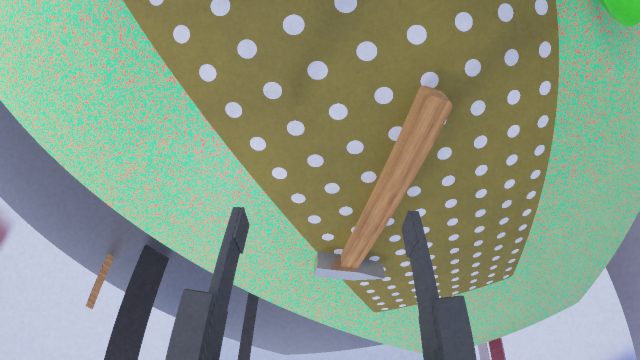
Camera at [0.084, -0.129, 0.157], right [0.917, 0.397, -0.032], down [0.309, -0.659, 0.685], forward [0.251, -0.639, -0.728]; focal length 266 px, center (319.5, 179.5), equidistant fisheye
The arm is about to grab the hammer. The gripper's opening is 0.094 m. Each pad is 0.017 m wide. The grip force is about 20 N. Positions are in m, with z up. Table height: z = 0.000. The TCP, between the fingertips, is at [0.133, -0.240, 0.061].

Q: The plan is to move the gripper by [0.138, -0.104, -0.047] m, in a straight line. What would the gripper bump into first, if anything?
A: The hammer

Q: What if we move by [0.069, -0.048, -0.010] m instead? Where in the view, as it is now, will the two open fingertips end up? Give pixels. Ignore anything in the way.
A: [321, 263] and [430, 261]

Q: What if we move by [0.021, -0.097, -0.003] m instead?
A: [250, 279] and [354, 284]

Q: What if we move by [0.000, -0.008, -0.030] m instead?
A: [254, 188] and [389, 191]

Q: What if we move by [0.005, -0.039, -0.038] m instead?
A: [253, 208] and [371, 211]

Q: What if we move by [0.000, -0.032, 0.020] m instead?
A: [232, 267] and [379, 273]

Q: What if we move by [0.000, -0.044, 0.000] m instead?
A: [235, 249] and [366, 254]

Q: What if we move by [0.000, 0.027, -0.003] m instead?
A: [258, 182] and [432, 186]

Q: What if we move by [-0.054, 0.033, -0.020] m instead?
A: [179, 125] and [349, 122]
